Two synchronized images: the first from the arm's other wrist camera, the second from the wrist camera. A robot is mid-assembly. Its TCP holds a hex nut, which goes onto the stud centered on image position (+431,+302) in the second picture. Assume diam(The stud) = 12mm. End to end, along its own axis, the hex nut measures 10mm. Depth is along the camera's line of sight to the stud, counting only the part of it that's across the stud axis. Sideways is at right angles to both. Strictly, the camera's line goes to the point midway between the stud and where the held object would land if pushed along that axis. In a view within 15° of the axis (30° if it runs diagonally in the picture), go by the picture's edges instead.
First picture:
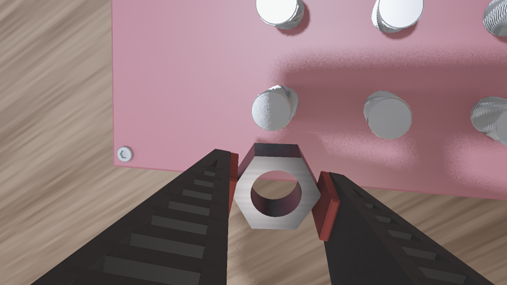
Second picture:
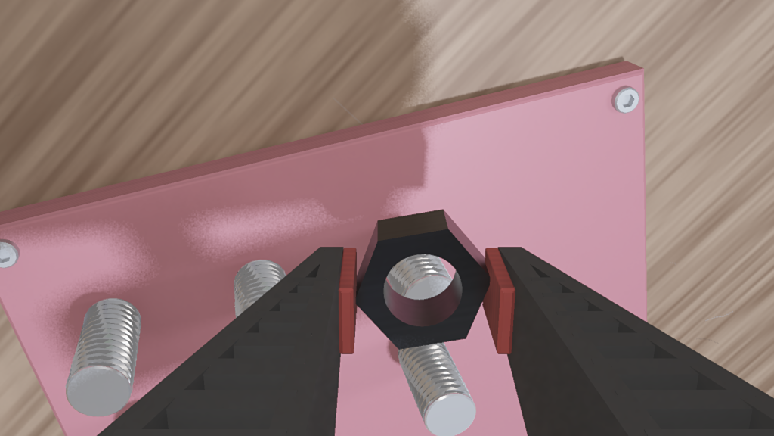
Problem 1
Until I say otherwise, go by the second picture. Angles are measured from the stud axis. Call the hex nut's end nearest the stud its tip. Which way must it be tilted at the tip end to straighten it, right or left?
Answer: left
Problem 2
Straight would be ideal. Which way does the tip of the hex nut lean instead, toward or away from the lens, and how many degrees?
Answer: Away from the lens, 11°
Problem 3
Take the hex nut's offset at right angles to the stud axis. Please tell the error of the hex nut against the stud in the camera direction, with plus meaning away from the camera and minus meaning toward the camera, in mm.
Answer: -16.3 mm
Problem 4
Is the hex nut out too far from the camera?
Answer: No
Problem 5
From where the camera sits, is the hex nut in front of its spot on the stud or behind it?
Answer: in front
